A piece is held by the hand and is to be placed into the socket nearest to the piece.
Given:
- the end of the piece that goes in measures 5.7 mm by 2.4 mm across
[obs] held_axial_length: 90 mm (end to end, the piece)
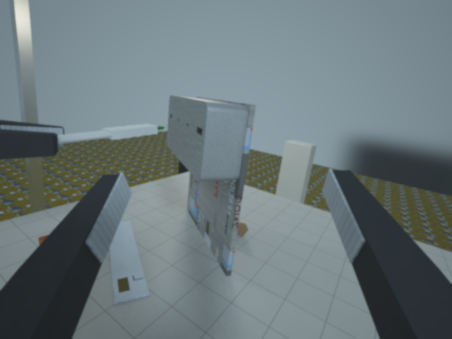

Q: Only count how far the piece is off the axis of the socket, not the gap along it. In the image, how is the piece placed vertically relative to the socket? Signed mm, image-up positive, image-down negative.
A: -4 mm
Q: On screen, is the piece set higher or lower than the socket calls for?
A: lower
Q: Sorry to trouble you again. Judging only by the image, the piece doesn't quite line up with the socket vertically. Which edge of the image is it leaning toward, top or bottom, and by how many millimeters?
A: Bottom, 4 mm
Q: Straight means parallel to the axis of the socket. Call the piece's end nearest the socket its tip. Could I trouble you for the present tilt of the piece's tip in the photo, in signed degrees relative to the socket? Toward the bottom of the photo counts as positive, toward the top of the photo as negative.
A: -7°
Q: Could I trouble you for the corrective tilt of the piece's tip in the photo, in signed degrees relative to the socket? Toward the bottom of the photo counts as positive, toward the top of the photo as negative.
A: +7°
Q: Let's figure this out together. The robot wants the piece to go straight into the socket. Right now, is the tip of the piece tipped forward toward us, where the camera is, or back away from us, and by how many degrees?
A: Back away from us, 31 degrees.
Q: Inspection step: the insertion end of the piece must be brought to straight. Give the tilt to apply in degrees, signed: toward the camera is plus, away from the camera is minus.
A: 31°
